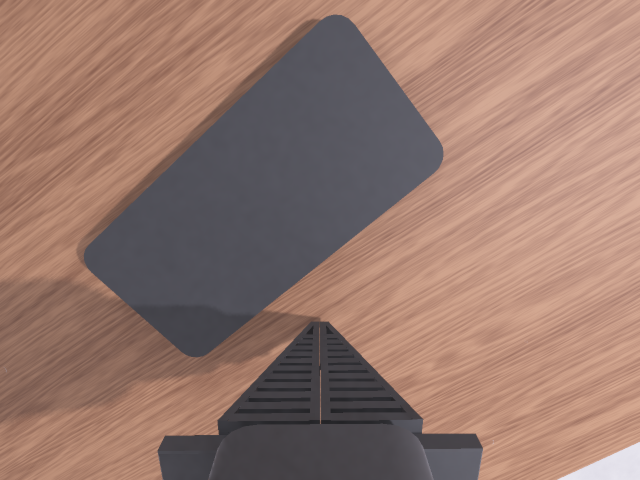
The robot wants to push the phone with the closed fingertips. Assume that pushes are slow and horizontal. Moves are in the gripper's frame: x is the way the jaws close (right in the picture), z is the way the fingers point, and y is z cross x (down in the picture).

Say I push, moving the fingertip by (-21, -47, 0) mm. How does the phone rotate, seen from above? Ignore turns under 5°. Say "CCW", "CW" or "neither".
neither
